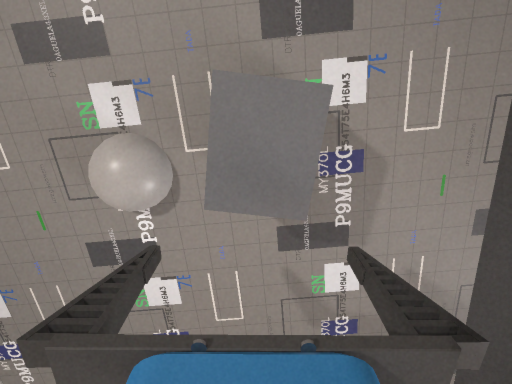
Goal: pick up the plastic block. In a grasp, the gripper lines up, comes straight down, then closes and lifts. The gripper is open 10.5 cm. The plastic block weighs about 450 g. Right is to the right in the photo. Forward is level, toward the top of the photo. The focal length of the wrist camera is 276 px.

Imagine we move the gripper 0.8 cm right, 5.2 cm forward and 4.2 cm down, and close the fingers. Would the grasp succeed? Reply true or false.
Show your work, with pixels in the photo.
Open fingertips: [185, 147] and [348, 148]
Their height above the table: 7.8 cm
Way in: clear.
The fingers overlap it by 2.2 cm from their tips.
Width at the pads: 6.4 cm
Once gripped, the pads press on it about 5° from head-on.
Weight: about 450 g
Center of mass: [261, 138], 0.2 cm horizontally from the middle of where it's gripped
The pads can hold that.
Answer: true

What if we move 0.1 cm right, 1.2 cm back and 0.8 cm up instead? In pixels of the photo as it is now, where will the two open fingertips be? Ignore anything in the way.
[160, 279] and [350, 280]

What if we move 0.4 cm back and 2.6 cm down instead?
[174, 235] and [334, 236]

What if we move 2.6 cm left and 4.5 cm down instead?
[145, 218] and [291, 218]

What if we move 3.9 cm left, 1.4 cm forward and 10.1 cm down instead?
[151, 177] and [269, 178]

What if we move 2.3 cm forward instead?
[156, 214] and [352, 215]

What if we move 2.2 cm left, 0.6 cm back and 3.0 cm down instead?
[144, 235] and [300, 236]

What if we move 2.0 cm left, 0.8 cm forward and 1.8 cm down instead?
[136, 224] and [307, 225]

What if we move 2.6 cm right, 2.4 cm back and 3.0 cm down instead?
[216, 259] and [367, 260]
